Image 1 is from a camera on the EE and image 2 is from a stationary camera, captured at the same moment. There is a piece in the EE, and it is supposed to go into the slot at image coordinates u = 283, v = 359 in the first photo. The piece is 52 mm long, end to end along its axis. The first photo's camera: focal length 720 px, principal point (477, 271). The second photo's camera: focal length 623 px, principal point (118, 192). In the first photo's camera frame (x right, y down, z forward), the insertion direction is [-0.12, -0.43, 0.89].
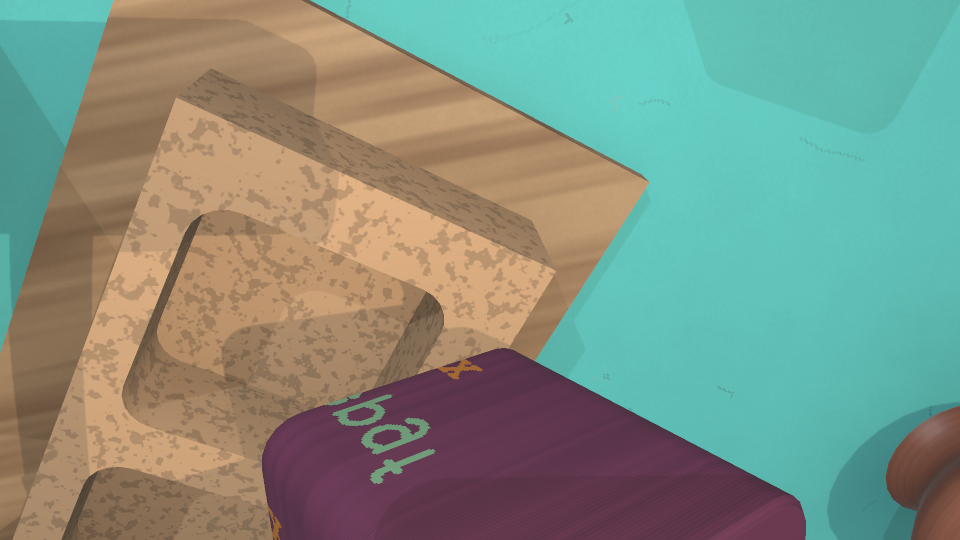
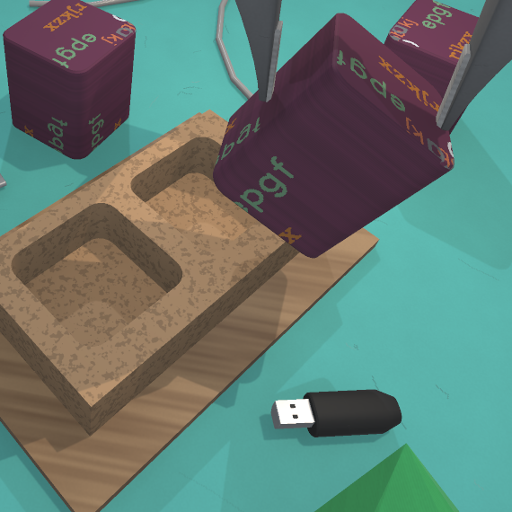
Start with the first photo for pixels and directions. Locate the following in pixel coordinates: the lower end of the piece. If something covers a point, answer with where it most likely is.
(413, 505)

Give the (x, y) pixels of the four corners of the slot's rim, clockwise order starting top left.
(199, 195), (457, 303), (350, 490), (111, 415)

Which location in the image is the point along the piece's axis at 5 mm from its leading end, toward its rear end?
(429, 521)

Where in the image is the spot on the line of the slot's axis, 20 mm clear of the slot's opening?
(267, 429)

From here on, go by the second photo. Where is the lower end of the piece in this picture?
(271, 184)

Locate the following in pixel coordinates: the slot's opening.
(206, 189)

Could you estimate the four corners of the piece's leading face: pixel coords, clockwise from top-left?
(232, 113), (321, 183), (314, 263), (210, 185)

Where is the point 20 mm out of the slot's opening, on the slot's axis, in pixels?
(214, 153)

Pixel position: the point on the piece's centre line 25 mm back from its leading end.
(325, 140)

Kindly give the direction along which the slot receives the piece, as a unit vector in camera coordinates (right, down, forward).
[-0.05, 0.66, 0.75]

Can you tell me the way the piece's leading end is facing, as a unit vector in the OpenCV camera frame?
[-0.53, 0.55, 0.65]

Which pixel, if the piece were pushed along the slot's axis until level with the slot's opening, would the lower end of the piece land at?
(255, 229)

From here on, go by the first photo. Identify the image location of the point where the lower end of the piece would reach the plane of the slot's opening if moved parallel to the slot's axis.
(408, 408)

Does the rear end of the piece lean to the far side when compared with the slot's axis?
no

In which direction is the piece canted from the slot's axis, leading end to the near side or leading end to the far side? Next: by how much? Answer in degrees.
far side, 13 degrees

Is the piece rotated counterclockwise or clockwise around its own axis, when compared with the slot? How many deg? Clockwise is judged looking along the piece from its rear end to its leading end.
counterclockwise, 28 degrees

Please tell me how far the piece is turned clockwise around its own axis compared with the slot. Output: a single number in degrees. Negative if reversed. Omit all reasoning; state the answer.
-28

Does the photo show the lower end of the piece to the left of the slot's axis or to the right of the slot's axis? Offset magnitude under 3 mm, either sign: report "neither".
right

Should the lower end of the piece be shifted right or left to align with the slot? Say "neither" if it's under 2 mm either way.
left

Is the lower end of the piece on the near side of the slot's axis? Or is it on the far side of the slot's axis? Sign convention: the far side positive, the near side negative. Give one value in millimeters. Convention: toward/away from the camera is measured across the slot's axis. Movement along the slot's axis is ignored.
9.5

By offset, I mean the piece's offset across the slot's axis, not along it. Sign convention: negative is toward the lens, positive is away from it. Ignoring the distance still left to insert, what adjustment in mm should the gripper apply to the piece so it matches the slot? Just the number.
-9.5

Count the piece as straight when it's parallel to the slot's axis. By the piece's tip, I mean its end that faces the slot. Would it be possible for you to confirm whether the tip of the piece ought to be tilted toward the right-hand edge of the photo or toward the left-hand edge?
It ought to be tilted toward the right-hand edge.

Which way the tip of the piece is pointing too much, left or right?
It points too much to the left.
